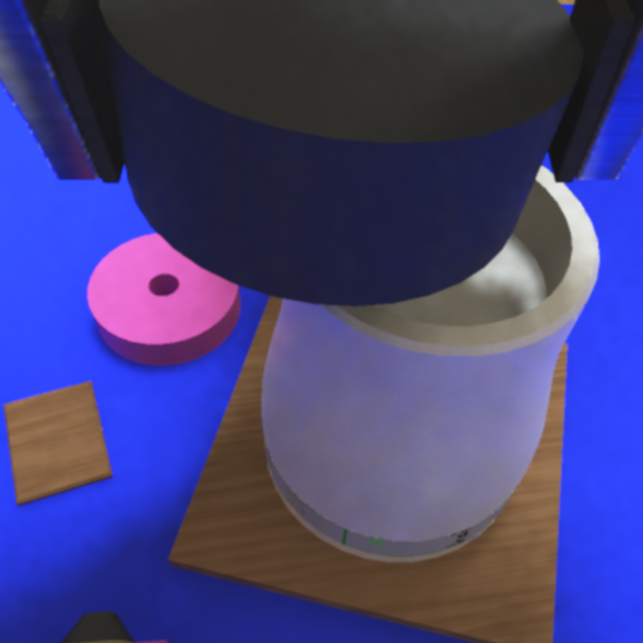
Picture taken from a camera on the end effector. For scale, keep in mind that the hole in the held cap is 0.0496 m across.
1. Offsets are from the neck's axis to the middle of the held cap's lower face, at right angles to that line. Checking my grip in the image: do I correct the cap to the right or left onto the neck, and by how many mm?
Right, 17.5 mm

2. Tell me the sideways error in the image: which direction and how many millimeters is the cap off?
Left, 17.5 mm

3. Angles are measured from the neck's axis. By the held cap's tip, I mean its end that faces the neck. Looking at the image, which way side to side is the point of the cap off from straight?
Left

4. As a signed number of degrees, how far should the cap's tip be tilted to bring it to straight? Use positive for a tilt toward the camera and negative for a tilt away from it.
-4°

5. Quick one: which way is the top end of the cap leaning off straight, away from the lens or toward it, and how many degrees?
Away from the lens, 4°

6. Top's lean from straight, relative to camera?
4° away from the camera.
